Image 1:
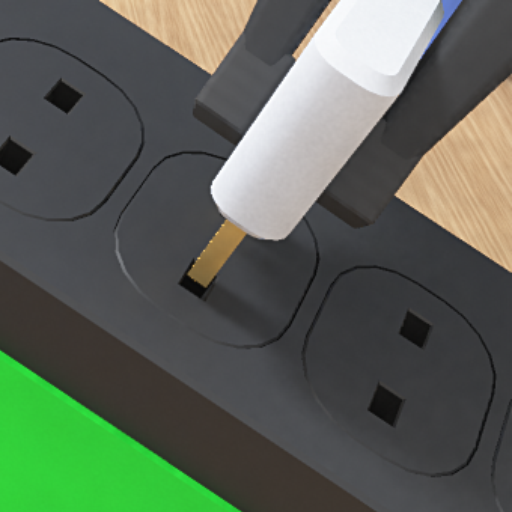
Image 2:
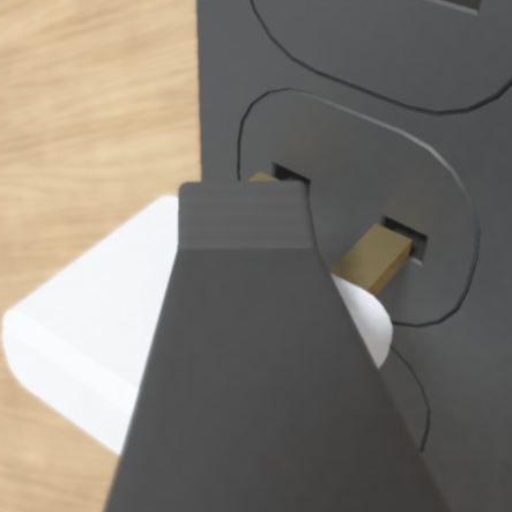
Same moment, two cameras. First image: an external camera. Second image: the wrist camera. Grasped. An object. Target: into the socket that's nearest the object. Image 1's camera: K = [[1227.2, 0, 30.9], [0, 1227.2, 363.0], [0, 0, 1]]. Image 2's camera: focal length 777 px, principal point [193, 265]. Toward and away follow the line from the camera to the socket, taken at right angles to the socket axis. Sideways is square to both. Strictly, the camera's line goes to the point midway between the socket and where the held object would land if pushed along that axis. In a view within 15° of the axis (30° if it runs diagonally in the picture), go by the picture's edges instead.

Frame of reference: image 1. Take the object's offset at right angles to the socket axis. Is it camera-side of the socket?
Yes.
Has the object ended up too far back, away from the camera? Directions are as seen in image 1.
No
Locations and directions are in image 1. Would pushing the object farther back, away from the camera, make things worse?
No
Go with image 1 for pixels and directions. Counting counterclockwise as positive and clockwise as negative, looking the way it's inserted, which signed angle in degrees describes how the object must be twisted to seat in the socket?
2°
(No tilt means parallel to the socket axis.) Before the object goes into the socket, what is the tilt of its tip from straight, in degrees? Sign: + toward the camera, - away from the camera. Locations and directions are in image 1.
+5°
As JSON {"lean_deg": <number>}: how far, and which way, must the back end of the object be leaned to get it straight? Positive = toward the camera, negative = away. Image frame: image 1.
{"lean_deg": 5}
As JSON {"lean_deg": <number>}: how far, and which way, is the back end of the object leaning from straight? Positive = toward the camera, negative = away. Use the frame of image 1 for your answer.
{"lean_deg": -5}
